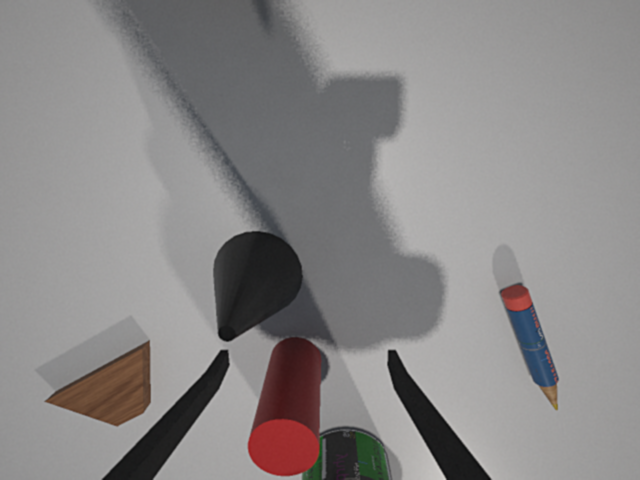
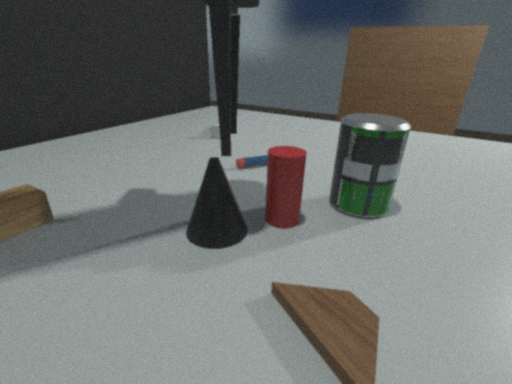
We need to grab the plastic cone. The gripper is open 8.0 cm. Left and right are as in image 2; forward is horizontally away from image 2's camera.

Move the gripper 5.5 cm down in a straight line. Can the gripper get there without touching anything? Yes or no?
No
